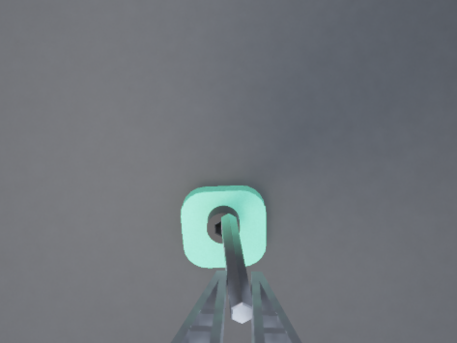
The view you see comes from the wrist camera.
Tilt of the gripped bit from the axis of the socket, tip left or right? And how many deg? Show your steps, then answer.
Tip at (228, 220)
50 mm back along its center line: (237, 283)
If it were straight, that would be at (229, 281)
The difference has a component of 7.9 px right
At about 3.27 px/mm, that's 7.9 / 3.27 = 2.4 mm
Its tail end leans asin(2.4 / 50) = 3° that way, so its tip points left
Answer: Left, 3°

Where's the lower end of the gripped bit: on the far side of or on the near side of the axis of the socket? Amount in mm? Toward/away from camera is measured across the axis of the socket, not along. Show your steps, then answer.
Tip at (228, 220), socket at (223, 228)
Gap along the axis ≈ 4.0 mm
Pushed straight in, it lands at (228, 217)
Its miss has a component of 11.3 px to the near side
Scale that way ≈ 2.17 px/mm
Offset = 11.3 / 2.17 = 5.2 mm
Answer: Near side, 5.2 mm

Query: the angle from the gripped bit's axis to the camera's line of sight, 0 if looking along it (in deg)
23°
